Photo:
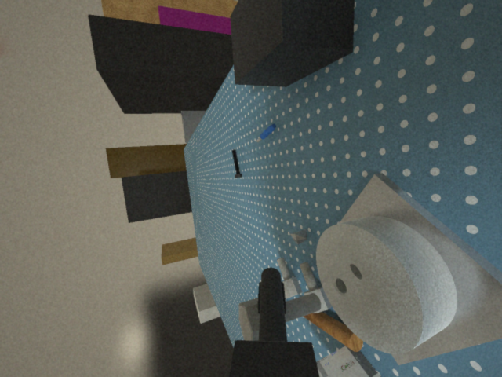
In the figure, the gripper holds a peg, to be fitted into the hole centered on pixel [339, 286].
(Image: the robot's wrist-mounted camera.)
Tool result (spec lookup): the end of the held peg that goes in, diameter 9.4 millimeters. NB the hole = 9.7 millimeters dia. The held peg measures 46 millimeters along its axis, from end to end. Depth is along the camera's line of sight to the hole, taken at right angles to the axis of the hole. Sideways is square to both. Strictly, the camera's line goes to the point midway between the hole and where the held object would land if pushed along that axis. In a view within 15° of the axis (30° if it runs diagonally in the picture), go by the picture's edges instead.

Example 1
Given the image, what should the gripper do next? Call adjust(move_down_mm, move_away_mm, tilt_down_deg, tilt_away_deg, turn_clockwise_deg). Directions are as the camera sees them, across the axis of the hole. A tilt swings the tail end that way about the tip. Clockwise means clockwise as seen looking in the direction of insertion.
adjust(-2.8, 8.2, 3, 2, 0)
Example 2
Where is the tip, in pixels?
(316, 301)
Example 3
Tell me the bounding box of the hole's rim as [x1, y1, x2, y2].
[334, 278, 345, 293]
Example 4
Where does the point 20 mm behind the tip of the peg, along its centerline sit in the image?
(287, 311)
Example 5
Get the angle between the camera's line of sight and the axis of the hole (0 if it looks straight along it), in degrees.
54°
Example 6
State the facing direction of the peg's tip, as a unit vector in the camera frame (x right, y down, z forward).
[0.93, -0.08, 0.37]
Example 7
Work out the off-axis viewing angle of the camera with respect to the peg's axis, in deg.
58°
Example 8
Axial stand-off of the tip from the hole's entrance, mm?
25.7 mm
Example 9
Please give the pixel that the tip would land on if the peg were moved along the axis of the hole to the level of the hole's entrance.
(349, 287)
